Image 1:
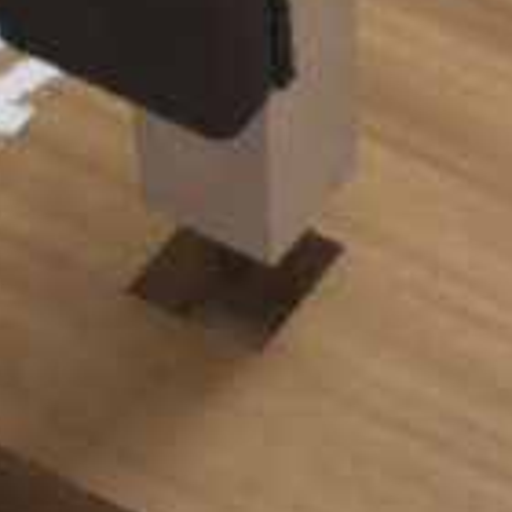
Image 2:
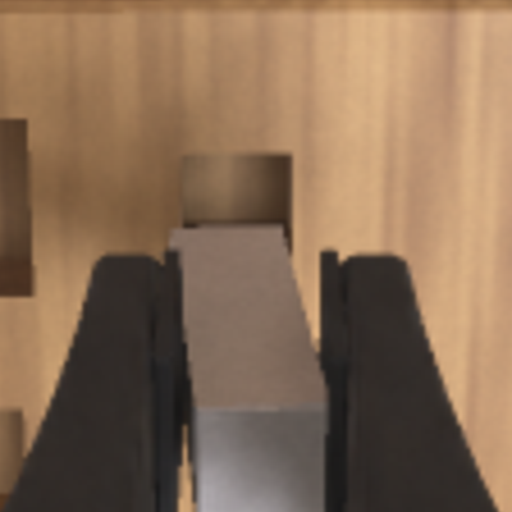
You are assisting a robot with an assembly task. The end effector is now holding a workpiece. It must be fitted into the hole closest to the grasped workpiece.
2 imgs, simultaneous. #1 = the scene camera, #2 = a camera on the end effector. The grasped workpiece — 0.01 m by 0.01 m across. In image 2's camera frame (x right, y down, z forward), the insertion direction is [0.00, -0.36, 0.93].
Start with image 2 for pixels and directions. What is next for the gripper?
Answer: Swing the workpiece's tail end 3.4° left, pivoting on its tip. Shift the workpiece 1.3 mm right and 2.7 mm towards the camera. Then push it straight in.
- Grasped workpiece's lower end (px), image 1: (250, 189)
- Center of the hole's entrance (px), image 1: (235, 268)
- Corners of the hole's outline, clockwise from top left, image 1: (212, 184), (346, 246), (259, 357), (123, 291)
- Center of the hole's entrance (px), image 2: (237, 206)
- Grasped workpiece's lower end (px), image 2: (226, 276)
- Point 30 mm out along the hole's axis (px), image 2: (243, 332)
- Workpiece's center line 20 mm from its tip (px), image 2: (243, 365)
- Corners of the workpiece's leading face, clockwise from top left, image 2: (170, 226), (280, 223), (280, 324), (172, 328)
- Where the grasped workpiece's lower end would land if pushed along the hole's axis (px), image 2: (224, 233)
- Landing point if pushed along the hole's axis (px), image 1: (259, 297)
